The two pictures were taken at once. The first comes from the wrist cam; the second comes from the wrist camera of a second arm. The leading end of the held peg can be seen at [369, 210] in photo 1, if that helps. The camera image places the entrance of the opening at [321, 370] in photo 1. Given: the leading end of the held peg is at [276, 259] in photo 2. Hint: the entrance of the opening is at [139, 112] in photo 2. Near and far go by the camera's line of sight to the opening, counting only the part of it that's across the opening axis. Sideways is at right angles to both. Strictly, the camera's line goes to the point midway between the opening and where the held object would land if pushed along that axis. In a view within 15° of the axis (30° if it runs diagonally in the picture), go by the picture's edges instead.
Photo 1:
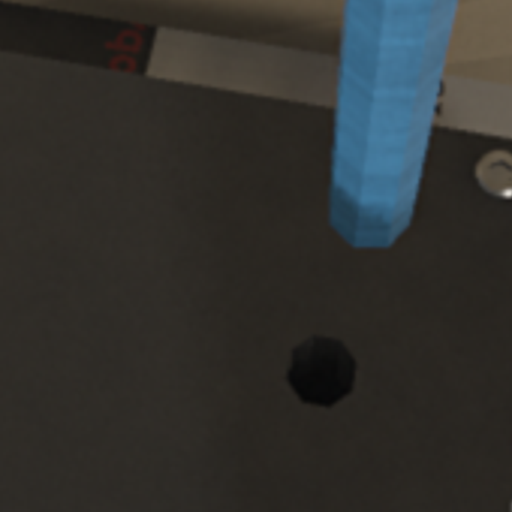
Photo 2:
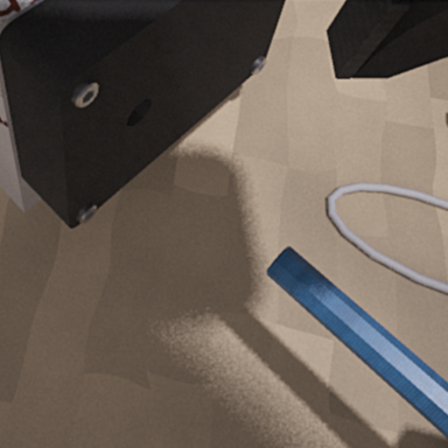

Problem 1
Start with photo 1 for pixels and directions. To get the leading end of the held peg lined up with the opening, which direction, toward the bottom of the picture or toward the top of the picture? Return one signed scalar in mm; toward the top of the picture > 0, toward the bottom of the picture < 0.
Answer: -3.7
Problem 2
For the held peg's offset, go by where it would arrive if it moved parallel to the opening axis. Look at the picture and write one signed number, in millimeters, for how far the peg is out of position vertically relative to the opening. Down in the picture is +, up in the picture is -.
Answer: -3.7 mm
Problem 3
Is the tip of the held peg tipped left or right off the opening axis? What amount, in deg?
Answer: 0 deg
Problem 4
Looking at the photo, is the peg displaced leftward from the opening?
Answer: No
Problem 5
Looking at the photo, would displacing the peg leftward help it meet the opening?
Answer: Yes
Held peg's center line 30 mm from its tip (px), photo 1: [389, 71]
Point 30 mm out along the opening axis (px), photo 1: [328, 293]
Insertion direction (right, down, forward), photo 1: [0.01, 0.52, 0.85]
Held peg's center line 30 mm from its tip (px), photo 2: [406, 373]
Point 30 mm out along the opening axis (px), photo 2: [238, 198]
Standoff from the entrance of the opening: 43.4 mm
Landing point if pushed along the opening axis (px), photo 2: [130, 129]
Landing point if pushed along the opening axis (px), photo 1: [350, 338]
